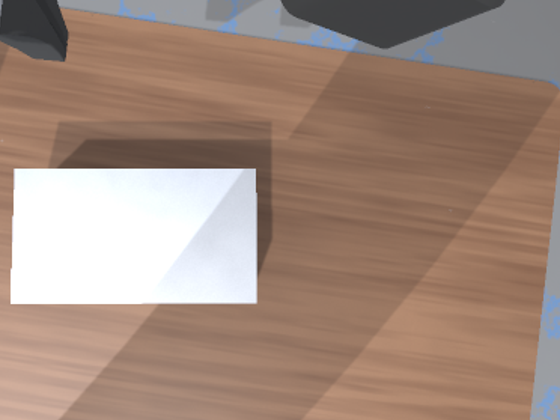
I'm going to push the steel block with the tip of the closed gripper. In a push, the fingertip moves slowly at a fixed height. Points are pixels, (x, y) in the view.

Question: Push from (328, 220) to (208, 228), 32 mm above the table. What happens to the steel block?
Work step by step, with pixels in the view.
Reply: In the view, it goes mostly left.
The center of mass is at (141, 235). Projected to the push's height, it's at (136, 235).
The push's line passes through the center of mass.
Pushing left, through the center of mass, slides it with almost no turn.
Answer: It slides along with almost no turn.
